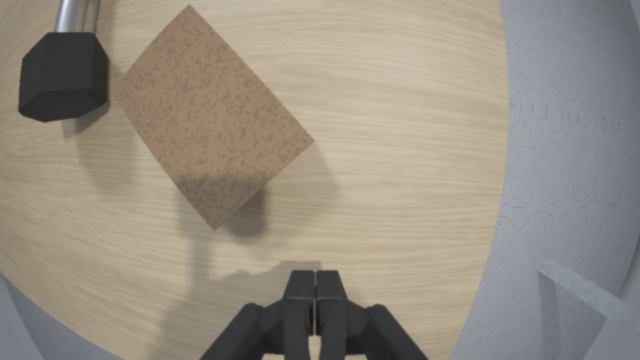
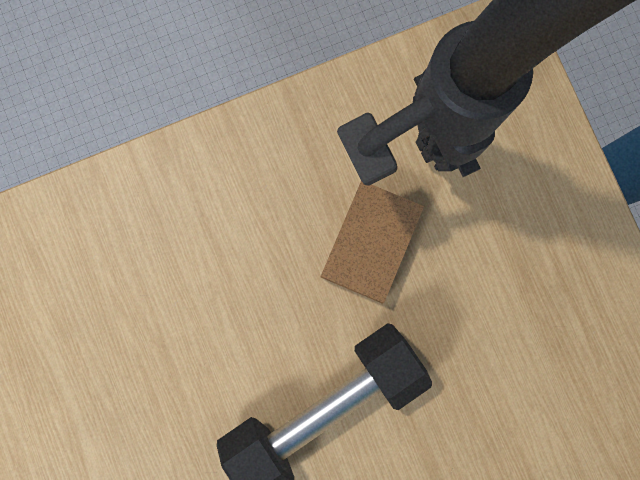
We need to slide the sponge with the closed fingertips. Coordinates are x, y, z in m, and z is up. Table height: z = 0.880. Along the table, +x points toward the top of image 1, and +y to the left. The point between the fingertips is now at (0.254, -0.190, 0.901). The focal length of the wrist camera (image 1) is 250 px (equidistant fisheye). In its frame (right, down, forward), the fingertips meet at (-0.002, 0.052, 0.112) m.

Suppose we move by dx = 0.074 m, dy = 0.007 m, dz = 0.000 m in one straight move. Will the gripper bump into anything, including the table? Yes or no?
Yes

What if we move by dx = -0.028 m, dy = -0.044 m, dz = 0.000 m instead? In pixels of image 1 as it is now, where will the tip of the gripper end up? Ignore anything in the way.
(395, 325)

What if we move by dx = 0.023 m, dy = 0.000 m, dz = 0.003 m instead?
(314, 249)

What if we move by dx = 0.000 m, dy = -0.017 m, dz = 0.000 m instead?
(350, 288)

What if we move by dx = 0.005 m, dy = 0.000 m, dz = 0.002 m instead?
(314, 283)
